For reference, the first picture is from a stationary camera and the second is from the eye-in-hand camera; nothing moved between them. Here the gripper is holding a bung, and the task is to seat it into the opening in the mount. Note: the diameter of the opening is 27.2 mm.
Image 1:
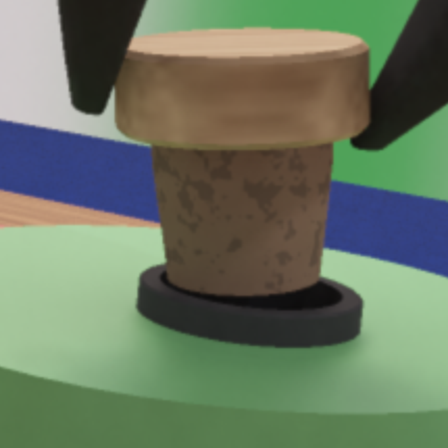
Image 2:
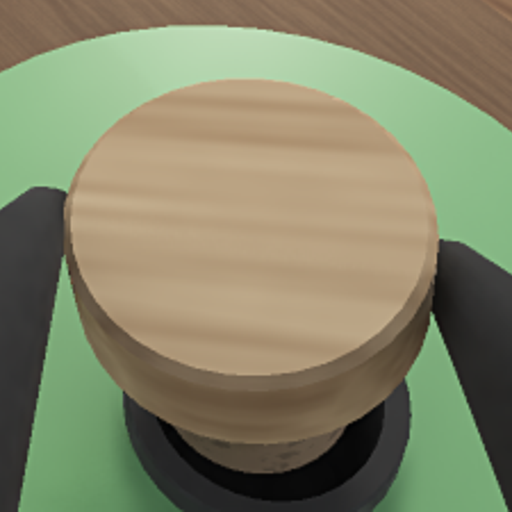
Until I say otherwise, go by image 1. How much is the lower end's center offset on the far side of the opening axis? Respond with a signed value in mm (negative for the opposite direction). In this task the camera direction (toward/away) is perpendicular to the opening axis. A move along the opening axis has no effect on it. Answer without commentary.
-0.3

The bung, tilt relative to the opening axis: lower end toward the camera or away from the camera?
away

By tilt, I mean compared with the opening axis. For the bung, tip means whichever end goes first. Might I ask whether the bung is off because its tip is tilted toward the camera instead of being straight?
No

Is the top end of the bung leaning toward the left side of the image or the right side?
Left side

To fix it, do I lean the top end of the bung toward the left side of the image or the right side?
Right side

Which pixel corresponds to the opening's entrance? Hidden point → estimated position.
(250, 286)

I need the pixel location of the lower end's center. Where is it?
(243, 275)

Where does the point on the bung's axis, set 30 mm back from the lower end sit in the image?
(240, 74)

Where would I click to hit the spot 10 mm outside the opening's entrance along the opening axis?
(257, 219)

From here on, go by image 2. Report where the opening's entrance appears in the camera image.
(265, 387)

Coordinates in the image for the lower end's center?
(255, 380)

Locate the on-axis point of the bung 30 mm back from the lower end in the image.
(245, 240)

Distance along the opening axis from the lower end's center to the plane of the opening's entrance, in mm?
1.5 mm

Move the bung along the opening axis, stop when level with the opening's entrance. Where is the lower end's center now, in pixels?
(254, 386)

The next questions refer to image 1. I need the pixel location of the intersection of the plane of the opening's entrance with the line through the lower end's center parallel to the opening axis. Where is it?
(242, 285)
